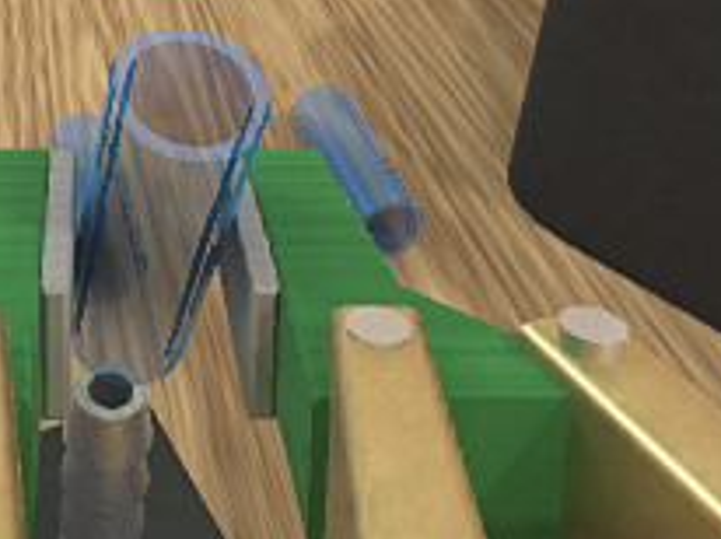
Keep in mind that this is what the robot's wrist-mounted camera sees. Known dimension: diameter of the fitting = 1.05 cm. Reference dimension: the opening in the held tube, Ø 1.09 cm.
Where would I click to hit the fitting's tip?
x=110, y=390
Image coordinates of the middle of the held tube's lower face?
x=125, y=322
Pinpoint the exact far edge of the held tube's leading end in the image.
x=131, y=264
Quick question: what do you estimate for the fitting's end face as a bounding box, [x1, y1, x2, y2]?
[74, 362, 146, 419]
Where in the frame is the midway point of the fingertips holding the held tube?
x=145, y=204
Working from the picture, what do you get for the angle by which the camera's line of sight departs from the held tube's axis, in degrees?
28.0°
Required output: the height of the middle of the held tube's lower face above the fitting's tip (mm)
14 mm
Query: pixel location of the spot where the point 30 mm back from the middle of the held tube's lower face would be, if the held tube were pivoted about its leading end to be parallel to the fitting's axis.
x=143, y=83
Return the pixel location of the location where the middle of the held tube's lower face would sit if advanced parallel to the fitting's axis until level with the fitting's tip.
x=118, y=421
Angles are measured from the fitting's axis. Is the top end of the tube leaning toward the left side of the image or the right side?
Right side
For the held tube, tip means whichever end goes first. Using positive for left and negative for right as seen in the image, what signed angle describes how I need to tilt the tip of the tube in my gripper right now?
-5.4°
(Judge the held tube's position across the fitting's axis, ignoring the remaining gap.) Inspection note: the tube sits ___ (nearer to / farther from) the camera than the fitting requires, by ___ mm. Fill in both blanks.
Nearer to, 4 mm
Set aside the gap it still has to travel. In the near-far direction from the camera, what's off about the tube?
It's too near the camera.
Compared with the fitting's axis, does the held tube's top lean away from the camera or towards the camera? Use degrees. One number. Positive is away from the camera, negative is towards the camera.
-18.2
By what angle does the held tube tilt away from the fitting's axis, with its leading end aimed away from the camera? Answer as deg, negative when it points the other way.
18.2
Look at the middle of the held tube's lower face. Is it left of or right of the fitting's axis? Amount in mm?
right, 1 mm
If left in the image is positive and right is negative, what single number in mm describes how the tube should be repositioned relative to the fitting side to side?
+1 mm
